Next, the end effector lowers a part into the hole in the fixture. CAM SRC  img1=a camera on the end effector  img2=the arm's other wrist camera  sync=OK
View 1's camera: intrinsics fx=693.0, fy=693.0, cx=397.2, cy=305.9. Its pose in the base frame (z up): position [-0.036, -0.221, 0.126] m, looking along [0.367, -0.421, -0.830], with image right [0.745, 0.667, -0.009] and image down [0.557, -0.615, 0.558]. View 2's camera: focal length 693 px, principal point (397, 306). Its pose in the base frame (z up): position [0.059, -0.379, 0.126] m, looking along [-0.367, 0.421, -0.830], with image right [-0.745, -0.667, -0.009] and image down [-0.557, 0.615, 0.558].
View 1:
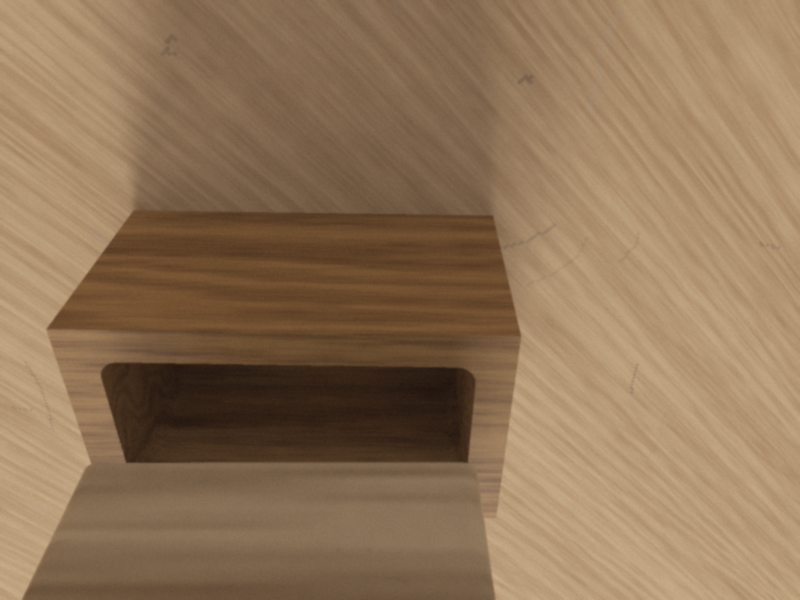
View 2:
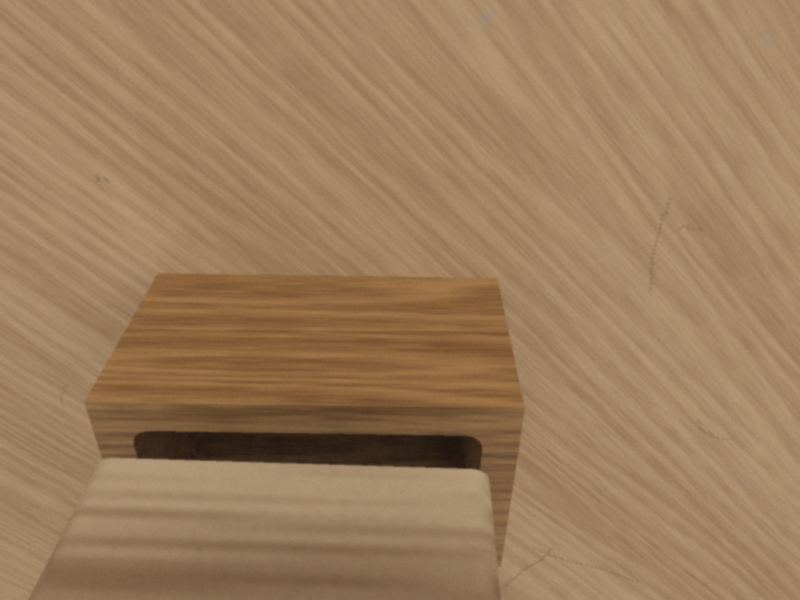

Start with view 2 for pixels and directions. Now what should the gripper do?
Shift the part 1.5 mm to the right and 7.2 mm away from the viewer. Then slide it straight in.
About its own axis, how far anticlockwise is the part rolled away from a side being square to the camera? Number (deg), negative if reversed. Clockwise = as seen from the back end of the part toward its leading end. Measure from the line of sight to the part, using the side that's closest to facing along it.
11
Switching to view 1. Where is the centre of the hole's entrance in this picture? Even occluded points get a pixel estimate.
(293, 433)
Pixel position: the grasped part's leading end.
(287, 525)
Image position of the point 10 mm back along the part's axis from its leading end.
(279, 580)
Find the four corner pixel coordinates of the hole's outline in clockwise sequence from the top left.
(96, 362), (477, 367), (464, 494), (134, 489)
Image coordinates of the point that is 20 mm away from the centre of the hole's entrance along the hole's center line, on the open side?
(275, 530)
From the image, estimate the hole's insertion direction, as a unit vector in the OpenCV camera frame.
[0.01, -0.56, 0.83]
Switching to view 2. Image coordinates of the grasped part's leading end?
(297, 525)
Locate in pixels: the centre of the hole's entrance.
(311, 492)
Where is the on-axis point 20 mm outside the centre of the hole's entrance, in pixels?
(297, 591)
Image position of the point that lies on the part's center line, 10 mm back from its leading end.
(287, 581)
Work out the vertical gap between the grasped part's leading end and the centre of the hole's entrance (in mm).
13.2 mm
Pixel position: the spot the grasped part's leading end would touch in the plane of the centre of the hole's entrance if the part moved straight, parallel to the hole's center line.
(307, 463)
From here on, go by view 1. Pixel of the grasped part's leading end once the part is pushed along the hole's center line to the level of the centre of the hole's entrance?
(298, 463)
